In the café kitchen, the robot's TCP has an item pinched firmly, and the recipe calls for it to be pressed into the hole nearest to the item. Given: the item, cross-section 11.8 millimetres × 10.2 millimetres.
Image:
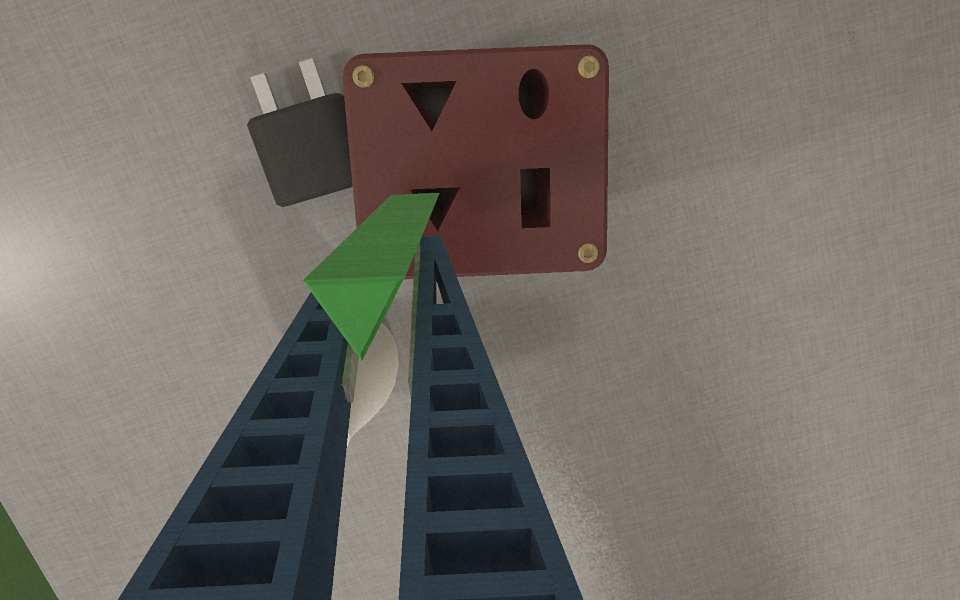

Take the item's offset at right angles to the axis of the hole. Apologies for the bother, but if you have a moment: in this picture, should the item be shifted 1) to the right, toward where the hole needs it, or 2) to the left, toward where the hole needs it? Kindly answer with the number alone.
1
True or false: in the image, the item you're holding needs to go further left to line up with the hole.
False
